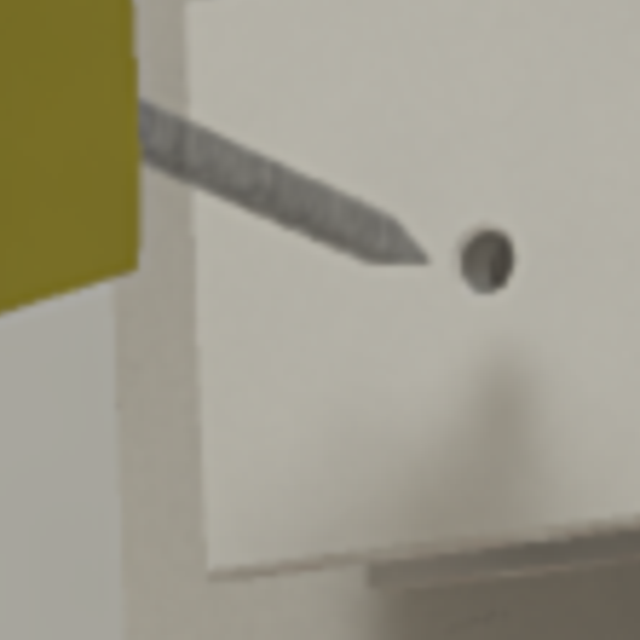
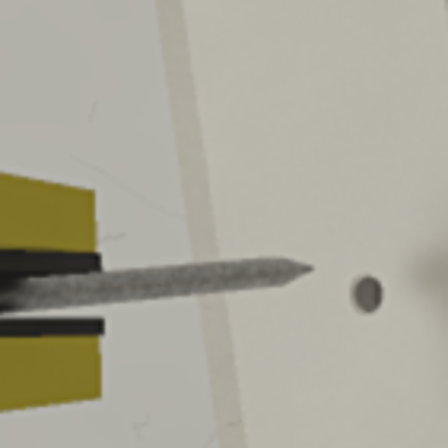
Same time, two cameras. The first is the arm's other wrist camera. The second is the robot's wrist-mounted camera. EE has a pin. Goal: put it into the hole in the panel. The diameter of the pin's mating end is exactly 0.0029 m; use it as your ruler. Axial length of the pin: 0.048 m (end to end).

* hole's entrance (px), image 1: [483, 261]
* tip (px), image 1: [426, 261]
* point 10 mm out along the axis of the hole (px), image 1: [381, 240]
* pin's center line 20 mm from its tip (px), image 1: [191, 153]
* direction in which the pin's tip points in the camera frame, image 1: [0.54, 0.34, 0.77]
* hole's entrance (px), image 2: [366, 294]
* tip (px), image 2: [312, 268]
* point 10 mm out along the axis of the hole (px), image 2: [303, 297]
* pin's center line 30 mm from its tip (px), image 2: [52, 292]
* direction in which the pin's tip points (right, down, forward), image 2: [0.72, -0.04, 0.70]
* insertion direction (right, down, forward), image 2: [0.61, 0.01, 0.80]
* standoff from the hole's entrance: 10 mm
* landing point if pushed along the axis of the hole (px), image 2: [374, 266]
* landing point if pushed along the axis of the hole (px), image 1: [524, 280]
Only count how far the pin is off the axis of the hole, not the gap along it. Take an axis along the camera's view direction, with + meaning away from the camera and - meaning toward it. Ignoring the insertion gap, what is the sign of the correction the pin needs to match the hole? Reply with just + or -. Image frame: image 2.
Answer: +
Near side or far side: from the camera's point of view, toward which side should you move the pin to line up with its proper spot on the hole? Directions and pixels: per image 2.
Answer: Far side
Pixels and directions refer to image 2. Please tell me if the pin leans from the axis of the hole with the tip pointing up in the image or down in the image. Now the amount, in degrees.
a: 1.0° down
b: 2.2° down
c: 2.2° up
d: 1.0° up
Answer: c
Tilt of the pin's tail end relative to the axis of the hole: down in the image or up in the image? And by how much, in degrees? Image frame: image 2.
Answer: down, 2.2°
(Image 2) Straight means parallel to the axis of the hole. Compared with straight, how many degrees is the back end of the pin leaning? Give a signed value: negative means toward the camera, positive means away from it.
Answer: +8.6°
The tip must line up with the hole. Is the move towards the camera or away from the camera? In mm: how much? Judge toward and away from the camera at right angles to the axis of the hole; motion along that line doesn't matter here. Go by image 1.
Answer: away, 3 mm
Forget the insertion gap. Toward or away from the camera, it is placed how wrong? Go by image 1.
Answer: Too much toward the camera
